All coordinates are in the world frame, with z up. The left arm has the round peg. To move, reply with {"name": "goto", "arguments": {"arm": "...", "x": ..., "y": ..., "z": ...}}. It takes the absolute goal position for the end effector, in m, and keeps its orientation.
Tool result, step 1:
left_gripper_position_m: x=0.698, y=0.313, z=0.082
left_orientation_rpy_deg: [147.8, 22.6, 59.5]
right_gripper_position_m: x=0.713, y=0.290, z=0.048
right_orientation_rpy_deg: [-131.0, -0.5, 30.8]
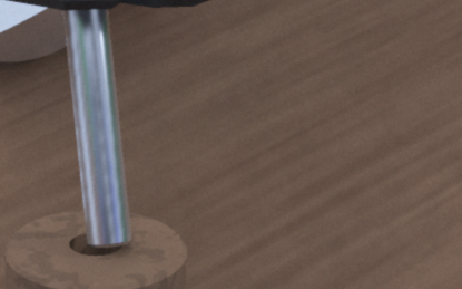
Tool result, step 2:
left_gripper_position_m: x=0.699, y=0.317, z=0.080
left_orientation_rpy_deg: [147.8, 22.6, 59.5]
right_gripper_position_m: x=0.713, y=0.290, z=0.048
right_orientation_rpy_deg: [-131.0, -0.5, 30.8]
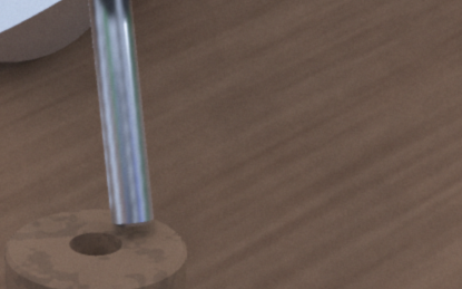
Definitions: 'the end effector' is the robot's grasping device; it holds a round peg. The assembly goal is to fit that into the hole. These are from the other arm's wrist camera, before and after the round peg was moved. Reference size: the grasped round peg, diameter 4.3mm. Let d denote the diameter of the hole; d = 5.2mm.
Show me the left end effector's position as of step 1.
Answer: x=0.698, y=0.313, z=0.082

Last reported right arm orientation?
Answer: [-131.0, -0.5, 30.8]

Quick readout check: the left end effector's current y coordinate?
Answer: 0.317 m
